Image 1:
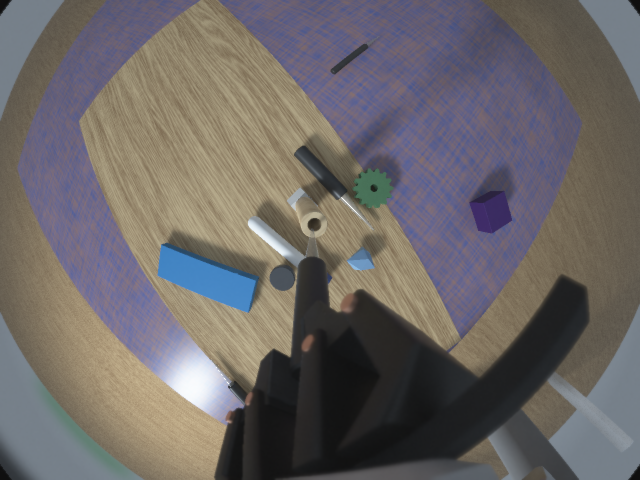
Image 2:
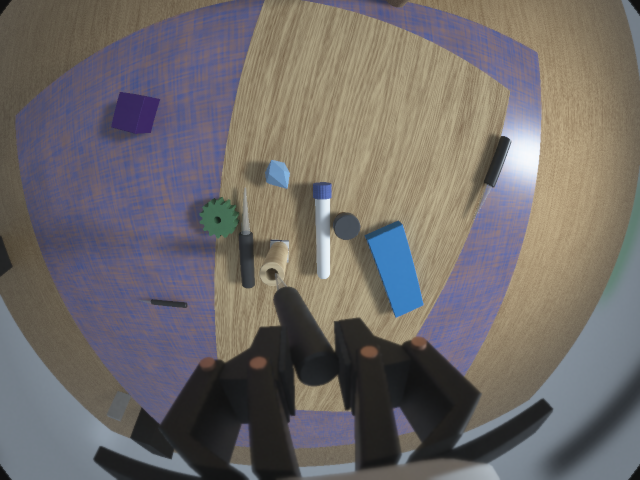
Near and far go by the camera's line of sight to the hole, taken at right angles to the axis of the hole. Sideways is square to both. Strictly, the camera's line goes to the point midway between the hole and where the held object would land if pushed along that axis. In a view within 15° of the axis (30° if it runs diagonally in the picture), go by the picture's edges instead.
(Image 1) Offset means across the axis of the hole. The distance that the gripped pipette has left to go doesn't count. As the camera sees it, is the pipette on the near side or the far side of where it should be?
the far side

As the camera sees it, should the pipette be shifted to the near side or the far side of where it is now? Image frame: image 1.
the near side

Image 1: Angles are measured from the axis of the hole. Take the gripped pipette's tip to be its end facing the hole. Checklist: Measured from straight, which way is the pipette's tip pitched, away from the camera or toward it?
The tip is pitched 6° toward the camera.

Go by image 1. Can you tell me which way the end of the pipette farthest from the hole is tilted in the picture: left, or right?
Left

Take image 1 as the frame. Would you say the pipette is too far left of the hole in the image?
Yes
